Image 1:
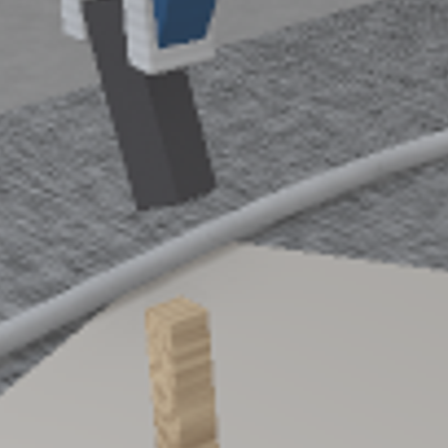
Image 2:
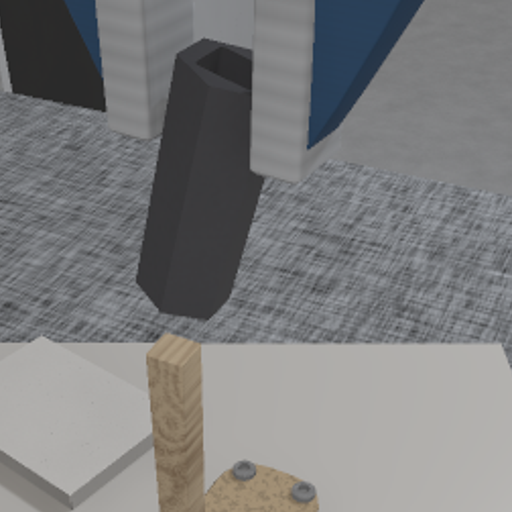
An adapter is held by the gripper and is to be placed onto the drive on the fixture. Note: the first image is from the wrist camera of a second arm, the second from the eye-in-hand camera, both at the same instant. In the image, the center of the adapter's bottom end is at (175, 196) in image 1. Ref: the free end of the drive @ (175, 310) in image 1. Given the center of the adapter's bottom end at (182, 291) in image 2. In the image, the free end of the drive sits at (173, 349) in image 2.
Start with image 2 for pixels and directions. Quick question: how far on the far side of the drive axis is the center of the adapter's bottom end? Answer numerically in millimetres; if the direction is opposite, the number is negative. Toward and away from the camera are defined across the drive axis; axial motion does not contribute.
-6.3

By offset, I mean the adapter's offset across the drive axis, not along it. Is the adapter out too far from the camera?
No

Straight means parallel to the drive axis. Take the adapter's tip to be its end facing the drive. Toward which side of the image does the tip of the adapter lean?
Left

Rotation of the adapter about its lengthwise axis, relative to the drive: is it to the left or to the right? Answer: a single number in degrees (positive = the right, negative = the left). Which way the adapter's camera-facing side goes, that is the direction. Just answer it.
2

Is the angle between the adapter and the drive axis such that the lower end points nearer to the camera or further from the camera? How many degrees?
further, 4°
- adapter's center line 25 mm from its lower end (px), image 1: (126, 15)
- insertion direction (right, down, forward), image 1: [0.10, 0.93, 0.34]
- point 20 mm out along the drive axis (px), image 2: (166, 221)
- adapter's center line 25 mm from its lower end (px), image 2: (228, 97)
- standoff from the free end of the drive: 13.6 mm
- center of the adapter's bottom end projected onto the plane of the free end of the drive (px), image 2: (186, 375)
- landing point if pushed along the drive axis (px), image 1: (183, 289)

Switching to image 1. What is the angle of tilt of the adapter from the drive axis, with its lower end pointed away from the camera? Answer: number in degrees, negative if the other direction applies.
-10

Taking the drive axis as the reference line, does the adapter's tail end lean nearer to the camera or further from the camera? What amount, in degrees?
further, 10°
